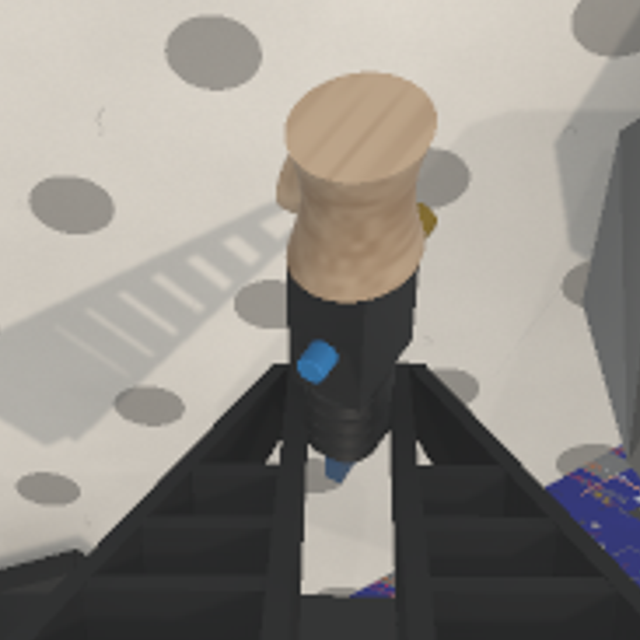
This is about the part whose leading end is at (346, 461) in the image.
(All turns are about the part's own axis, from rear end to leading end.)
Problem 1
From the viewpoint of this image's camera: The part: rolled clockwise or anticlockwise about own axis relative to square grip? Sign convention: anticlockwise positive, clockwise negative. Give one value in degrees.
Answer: -30
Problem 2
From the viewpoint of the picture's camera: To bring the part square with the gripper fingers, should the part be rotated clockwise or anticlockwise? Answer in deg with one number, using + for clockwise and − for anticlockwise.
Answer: -30
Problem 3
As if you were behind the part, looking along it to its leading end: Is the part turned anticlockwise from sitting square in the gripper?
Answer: No
